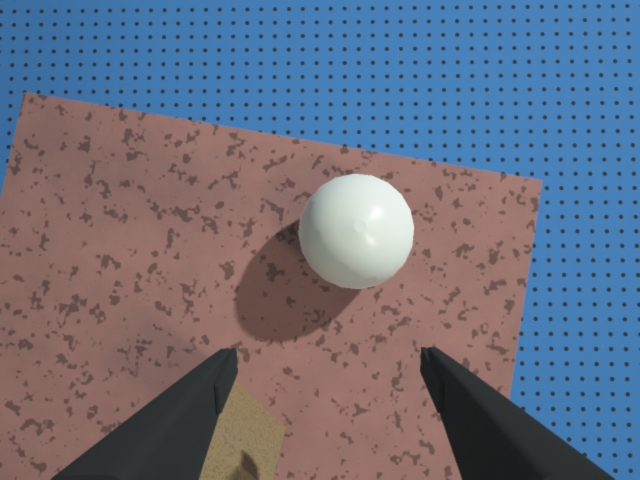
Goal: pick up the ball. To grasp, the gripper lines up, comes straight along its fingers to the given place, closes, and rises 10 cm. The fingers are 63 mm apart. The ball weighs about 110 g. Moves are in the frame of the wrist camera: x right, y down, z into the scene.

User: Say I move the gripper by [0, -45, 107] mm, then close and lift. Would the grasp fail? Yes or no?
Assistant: Yes

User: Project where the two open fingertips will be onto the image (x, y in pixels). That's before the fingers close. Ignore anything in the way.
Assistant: [272, 233] and [377, 232]

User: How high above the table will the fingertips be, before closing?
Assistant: 39 mm

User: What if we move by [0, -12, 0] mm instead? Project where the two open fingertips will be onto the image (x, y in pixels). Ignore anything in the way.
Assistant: [237, 326] and [420, 325]

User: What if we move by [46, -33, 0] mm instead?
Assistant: [371, 264] and [554, 262]
